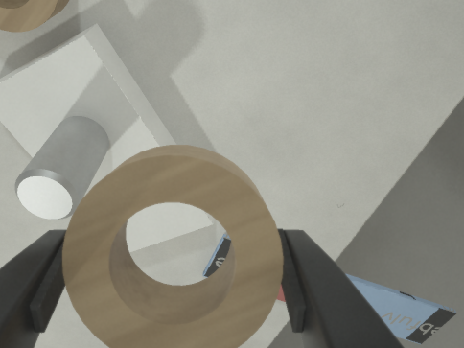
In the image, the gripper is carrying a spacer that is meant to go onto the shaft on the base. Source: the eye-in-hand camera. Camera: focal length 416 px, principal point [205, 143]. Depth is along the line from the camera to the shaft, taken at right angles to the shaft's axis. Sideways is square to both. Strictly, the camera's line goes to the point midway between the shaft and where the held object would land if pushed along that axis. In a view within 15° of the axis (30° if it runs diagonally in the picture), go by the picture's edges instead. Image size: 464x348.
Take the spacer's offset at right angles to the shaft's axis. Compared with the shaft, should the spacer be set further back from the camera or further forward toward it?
Further back

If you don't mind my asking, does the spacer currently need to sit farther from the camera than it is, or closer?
farther

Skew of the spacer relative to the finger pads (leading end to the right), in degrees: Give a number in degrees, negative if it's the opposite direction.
0.4

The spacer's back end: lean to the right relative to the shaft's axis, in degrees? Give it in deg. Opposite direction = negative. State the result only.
-6.9

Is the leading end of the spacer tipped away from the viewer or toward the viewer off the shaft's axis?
Away

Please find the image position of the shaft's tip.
[44, 198]

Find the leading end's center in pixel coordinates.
[178, 235]

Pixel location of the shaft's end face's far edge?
[38, 216]

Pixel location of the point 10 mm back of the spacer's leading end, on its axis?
[175, 250]

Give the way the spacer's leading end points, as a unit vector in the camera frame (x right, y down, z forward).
[0.01, -0.12, 0.99]

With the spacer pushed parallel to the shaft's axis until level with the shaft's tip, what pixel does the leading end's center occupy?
[197, 139]

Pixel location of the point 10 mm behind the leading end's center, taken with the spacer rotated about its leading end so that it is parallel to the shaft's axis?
[172, 266]

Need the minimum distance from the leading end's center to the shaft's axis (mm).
67.1 mm
